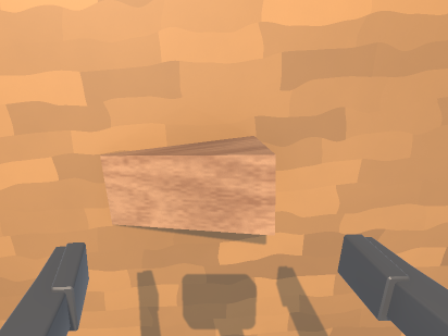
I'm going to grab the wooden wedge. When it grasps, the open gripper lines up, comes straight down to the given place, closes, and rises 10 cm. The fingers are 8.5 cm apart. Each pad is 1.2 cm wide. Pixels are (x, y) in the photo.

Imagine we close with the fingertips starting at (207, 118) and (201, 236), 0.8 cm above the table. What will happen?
It's held firmly, and lifts cleanly.
